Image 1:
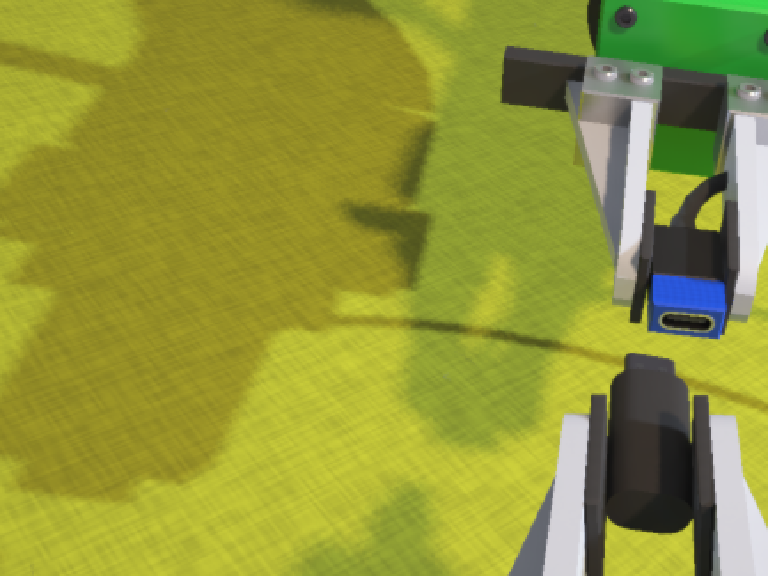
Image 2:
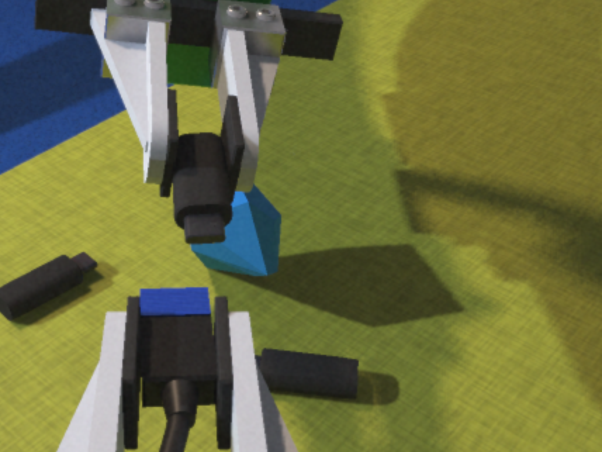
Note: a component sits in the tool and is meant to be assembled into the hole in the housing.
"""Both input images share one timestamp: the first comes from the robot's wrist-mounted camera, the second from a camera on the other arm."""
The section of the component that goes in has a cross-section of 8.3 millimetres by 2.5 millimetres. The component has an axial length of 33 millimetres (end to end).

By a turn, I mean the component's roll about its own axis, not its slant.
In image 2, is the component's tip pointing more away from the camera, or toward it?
toward
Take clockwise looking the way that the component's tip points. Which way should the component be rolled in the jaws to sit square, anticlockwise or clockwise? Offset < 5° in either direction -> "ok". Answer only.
anticlockwise
